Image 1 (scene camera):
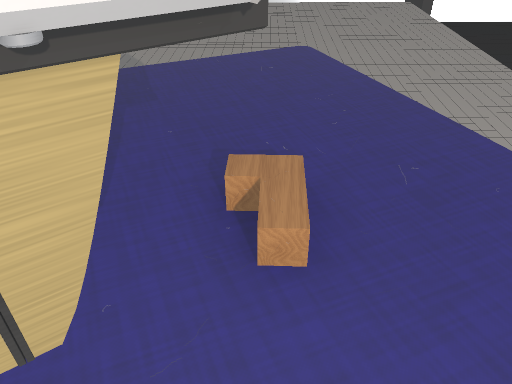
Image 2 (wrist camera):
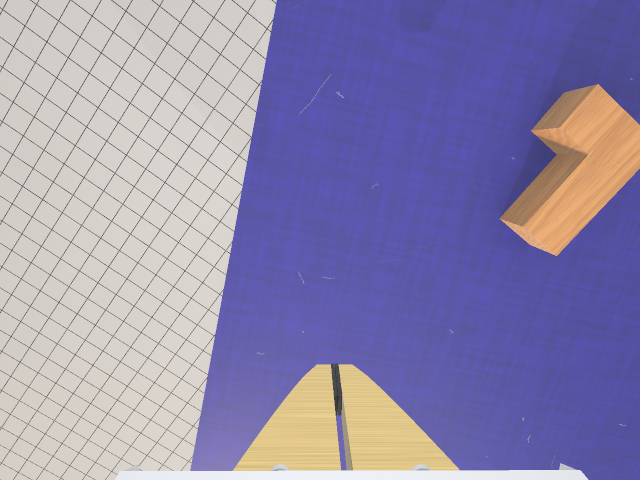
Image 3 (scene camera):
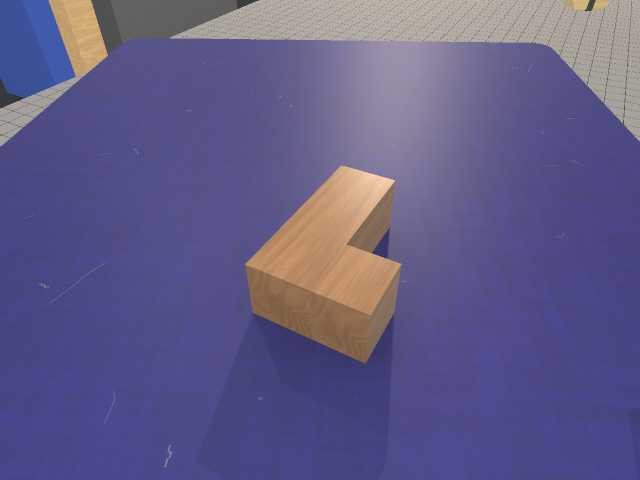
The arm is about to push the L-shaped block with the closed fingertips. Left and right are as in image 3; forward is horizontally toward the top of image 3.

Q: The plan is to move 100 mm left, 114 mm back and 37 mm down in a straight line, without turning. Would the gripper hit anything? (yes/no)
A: no
